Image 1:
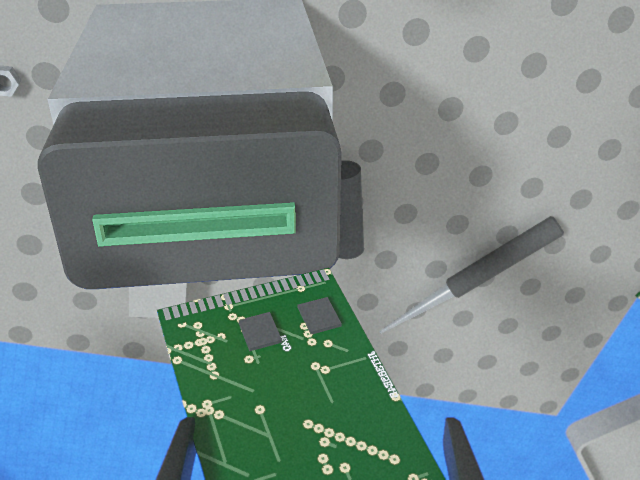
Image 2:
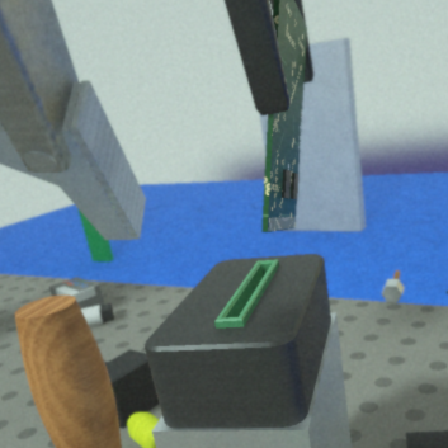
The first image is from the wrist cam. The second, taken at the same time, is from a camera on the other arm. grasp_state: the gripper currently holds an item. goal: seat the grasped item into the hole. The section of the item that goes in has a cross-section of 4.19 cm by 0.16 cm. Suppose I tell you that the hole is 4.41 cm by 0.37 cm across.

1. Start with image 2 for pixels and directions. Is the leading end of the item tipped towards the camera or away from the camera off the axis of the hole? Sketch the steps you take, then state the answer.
If it were straight, the item would be seen about 75° from end-on
It's seen about 87° from end-on
Its tail end leans 87 - 75 = 12° away from the camera, so its leading end points towards the camera
So: towards

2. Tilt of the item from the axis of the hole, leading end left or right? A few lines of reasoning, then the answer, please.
Leading end at (280, 230)
50 mm back along its center line: (289, 63)
If it were straight, that would be at (255, 58)
The difference has a component of 35.8 px right
At about 3.43 px/mm, that's 35.8 / 3.43 = 10.4 mm
Its tail end leans asin(10.4 / 50) = 12° that way, so its leading end points left
So: left

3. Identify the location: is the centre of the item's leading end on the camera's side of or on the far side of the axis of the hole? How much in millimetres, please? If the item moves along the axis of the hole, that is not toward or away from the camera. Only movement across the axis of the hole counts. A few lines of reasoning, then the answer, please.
Image 2: leading end at (280, 230), hole at (250, 285)
Image 1: leading end at (245, 289), hole at (196, 227)
Let g be the gap along the axis, d the offset away from image 2's camera, and s the offset to the right in image 2
s ≈ 11.9 mm
In image 2 it looks 15.7 mm out along the axis: 0.94 g + 0.34 d - 0.01 s = 15.7
In image 1 it looks 12.1 mm across the axis (right is positive): 0.92 d + 0.4 s = 12.1
Solving: g = 13.9 mm, d = 8.0 mm
So: far side, 8.0 mm

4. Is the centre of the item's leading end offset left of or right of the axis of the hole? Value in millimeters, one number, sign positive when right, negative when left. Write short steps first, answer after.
Leading end at (280, 230), hole at (250, 285)
Gap along the axis ≈ 13.9 mm
Pushed straight in, it lands at (286, 271)
Its miss has a component of 37.8 px right
Scale that way ≈ 3.17 px/mm
Offset = 37.8 / 3.17 = 11.9 mm
So: 11.9

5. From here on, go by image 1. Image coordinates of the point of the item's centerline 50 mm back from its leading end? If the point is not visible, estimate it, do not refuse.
(323, 473)

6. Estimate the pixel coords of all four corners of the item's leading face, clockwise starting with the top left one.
(157, 308), (327, 267), (327, 271), (158, 313)

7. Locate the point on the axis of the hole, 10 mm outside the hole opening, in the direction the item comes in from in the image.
(195, 250)

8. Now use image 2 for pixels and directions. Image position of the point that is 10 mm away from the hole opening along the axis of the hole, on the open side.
(245, 255)

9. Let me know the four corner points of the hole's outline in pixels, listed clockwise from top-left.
(261, 262), (271, 261), (237, 316), (223, 316)

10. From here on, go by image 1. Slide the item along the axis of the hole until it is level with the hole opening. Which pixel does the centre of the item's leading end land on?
(244, 255)
